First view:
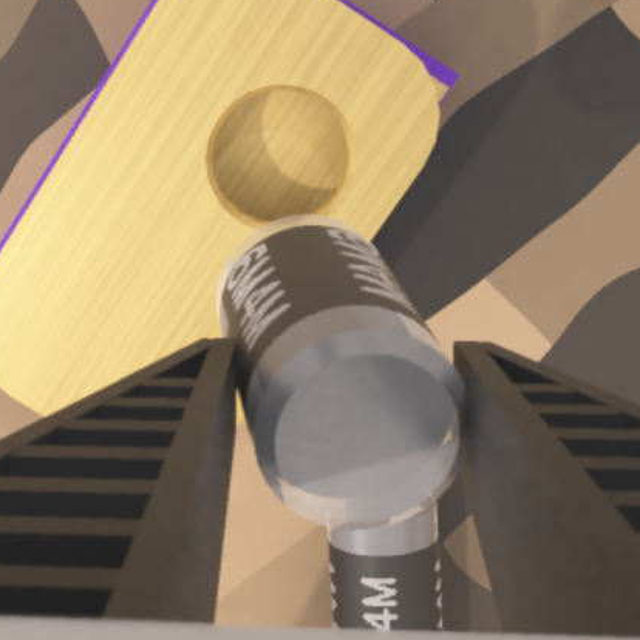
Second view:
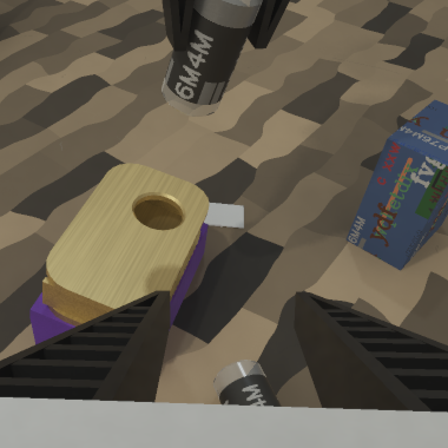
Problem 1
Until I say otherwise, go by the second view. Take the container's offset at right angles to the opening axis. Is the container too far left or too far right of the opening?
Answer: right
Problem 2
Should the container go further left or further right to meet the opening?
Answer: left
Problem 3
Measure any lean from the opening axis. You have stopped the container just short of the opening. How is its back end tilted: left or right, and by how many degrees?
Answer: Right, 6°
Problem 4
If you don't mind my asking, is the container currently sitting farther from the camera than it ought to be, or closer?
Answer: closer
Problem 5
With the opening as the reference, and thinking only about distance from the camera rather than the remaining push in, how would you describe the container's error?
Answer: Closer to the camera than the target
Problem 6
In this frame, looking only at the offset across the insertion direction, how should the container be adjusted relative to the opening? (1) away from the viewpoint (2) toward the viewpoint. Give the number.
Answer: 1
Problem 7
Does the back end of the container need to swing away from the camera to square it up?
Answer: Yes
